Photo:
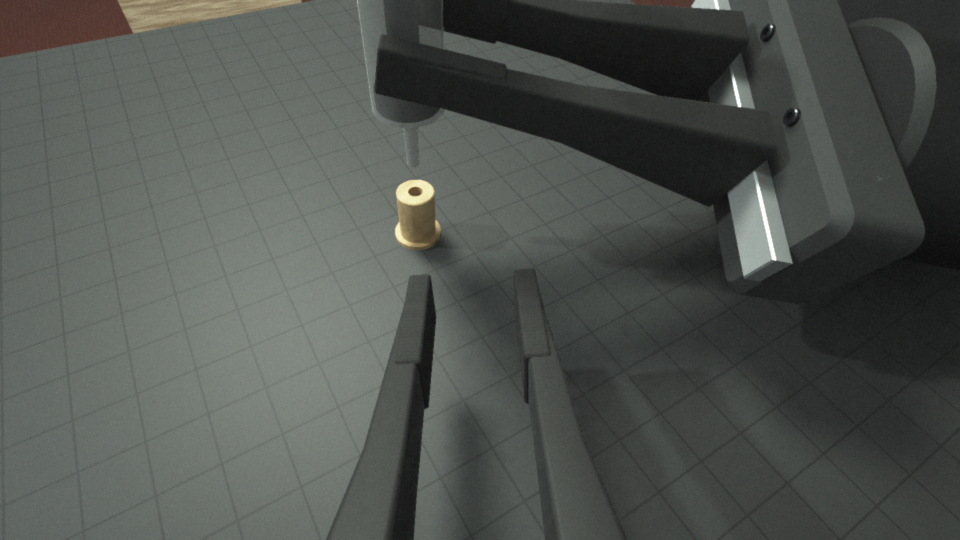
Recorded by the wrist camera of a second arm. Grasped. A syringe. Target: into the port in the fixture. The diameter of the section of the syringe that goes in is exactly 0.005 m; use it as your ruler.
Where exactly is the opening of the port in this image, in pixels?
(415, 191)

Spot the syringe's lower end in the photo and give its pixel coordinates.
(413, 163)

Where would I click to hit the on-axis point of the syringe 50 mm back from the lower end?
(401, 18)

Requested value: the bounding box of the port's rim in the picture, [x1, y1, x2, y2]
[407, 186, 422, 196]

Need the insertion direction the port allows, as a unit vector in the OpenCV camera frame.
[-0.04, 0.64, 0.77]

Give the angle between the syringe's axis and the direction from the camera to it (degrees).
52°

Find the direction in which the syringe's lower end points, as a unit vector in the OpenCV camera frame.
[-0.04, 0.64, 0.77]

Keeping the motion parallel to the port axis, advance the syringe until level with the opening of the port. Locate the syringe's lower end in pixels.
(415, 191)

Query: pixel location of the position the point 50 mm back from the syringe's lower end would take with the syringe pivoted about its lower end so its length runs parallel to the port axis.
(402, 18)
